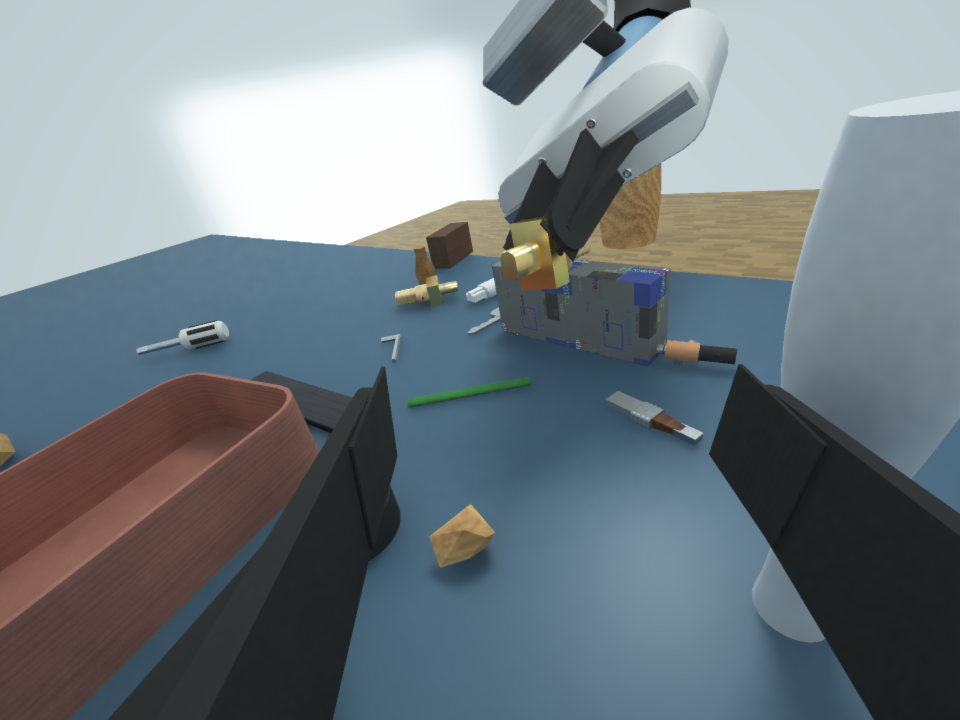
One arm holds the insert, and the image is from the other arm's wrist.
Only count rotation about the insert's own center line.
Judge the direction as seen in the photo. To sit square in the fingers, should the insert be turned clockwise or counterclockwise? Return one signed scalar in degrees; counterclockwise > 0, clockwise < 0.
+18
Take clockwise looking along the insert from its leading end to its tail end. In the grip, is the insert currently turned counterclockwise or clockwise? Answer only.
Clockwise
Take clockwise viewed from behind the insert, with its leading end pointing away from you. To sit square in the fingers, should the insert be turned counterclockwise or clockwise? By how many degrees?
18° clockwise
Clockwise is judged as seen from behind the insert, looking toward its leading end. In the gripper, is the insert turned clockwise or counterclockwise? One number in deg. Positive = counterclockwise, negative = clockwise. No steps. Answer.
+18
